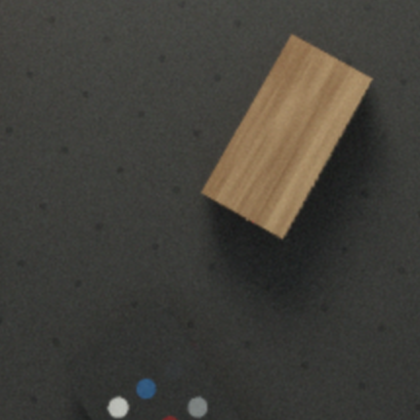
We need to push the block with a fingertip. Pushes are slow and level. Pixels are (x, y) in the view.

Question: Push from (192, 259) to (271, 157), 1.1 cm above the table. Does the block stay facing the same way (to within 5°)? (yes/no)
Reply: yes
